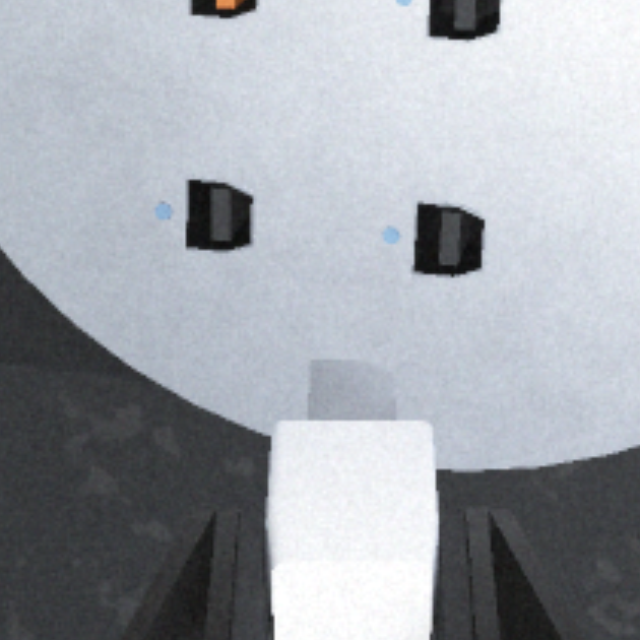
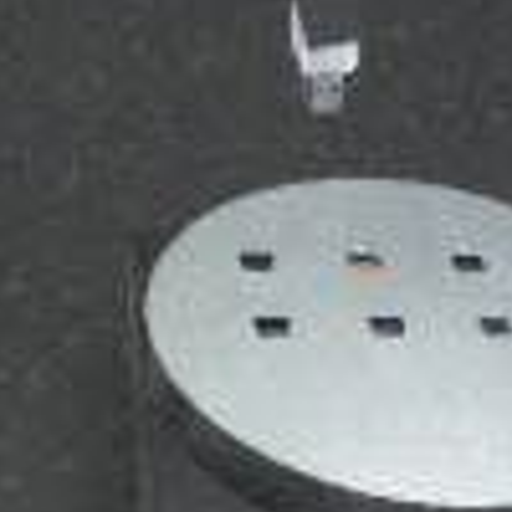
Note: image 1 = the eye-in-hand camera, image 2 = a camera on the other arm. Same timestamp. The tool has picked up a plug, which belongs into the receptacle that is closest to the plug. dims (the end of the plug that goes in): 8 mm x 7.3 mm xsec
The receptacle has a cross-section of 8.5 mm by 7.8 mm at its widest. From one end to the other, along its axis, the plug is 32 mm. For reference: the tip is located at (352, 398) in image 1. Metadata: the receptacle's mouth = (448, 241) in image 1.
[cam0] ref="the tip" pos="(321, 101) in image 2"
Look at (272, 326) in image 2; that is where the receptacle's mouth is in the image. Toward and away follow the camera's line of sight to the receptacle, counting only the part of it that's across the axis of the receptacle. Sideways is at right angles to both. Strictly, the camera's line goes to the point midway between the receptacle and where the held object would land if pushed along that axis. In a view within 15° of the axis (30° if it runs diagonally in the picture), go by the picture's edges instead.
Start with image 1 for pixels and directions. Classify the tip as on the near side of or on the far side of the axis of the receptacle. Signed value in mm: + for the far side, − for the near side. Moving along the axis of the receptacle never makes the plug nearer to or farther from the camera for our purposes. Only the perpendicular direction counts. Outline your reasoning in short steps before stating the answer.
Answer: Image 1: tip at (352, 398), receptacle at (448, 241)
Image 2: tip at (321, 101), receptacle at (272, 326)
Let g be the gap along the axis, d the offset away from image 1's camera, and s the offset to the right in image 1
s ≈ -2.3 mm
In image 1 it looks 15.9 mm out along the axis: 0.35 g + 0.93 d + 0.01 s = 15.9
In image 2 it looks 48.6 mm out along the axis: 0.81 g + 0.08 d - 0.58 s = 48.6
Solving: g = 58.8 mm, d = -5.0 mm
Final answer: -5.0

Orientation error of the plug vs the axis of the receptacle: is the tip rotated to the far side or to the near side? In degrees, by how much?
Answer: 2° to the near side

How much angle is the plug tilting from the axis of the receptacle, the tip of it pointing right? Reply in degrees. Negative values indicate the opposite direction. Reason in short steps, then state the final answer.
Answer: Tip at (352, 398)
30 mm back along its center line: (352, 605)
If it were straight, that would be at (276, 560)
The difference has a component of 87.4 px right
At about 13.54 px/mm, that's 87.4 / 13.54 = 6.5 mm
Its rear end leans asin(6.5 / 30) = 13° that way, so its tip points left
Final answer: -13
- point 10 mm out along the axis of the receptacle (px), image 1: (436, 270)
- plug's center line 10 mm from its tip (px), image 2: (322, 63)
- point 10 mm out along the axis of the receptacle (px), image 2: (275, 292)
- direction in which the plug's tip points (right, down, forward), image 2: [0.07, 0.57, 0.82]
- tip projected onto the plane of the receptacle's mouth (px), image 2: (296, 325)
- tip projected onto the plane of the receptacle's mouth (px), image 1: (448, 193)
